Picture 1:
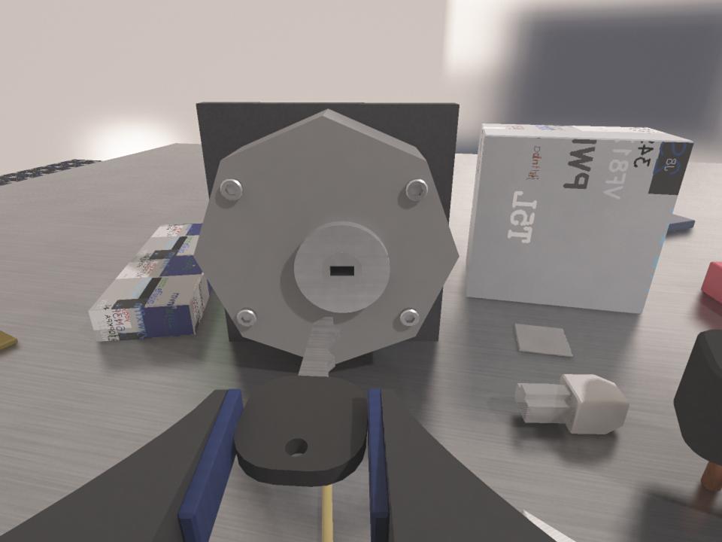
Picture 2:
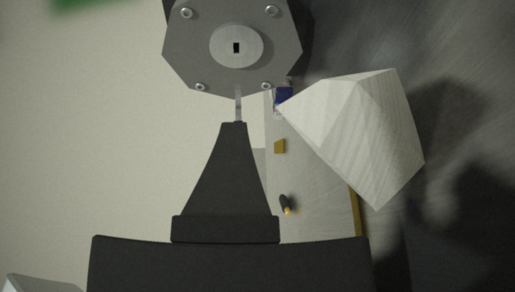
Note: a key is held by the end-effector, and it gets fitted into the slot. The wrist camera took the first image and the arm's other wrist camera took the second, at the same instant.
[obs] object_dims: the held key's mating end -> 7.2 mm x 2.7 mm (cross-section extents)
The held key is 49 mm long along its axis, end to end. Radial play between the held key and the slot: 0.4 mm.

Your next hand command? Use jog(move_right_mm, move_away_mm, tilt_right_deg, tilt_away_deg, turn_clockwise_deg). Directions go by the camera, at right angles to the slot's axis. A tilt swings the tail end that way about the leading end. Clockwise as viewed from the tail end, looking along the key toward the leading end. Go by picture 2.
jog(-1.7, -2.5, -2, -4, 0)

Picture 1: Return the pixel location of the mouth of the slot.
x=342, y=271

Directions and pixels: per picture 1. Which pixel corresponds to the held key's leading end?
x=329, y=321

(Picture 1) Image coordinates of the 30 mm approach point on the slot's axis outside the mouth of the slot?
x=338, y=317

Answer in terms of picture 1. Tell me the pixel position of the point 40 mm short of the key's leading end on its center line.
x=301, y=436

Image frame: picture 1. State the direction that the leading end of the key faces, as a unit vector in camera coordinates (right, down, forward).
[0.06, -0.43, 0.90]

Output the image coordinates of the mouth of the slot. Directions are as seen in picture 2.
x=236, y=47

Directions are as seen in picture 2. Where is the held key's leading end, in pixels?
x=238, y=85

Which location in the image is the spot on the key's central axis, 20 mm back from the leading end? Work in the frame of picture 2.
x=238, y=118

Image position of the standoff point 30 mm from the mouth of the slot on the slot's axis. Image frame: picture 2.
x=234, y=83

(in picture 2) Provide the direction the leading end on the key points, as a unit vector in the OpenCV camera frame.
[-0.05, -0.87, 0.48]

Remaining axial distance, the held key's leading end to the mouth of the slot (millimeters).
29.4 mm

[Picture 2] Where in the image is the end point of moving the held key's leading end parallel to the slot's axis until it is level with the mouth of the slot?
x=239, y=51

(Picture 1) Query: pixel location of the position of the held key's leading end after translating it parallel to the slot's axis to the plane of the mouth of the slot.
x=334, y=275

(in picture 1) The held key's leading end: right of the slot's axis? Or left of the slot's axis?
left

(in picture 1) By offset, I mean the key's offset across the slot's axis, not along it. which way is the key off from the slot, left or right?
left
